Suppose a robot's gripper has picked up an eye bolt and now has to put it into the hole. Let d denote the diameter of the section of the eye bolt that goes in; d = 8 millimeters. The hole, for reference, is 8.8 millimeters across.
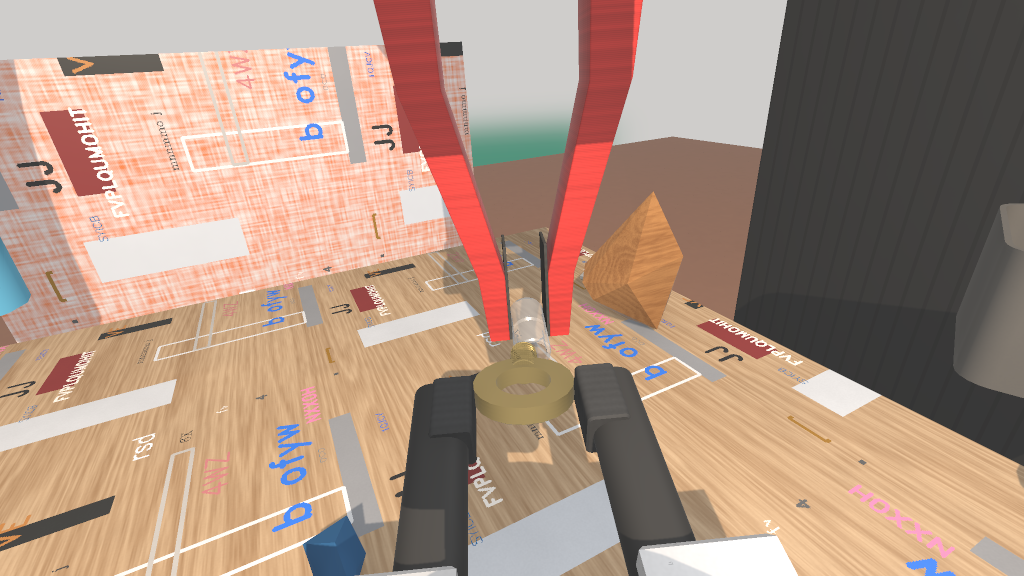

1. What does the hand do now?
Tilt the eye bolt's back end 3° right and 15° away from the camera, pivoting on its tip. Shift the eye bolt 0.0028 m right and 0.0018 m away from the camera. Then push it straight in.
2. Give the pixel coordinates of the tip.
(523, 352)
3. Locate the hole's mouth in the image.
(533, 353)
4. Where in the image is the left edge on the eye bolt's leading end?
(511, 354)
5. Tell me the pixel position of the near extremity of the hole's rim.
(531, 342)
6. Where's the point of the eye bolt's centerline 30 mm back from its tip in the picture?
(523, 408)
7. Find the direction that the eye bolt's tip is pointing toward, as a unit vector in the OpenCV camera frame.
[0.02, -0.31, 0.95]
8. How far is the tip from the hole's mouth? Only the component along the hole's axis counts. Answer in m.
0.0011 m
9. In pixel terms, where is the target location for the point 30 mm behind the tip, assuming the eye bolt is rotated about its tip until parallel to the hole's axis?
(534, 432)
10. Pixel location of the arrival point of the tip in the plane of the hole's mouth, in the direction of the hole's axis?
(523, 350)
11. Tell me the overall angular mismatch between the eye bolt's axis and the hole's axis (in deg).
16°
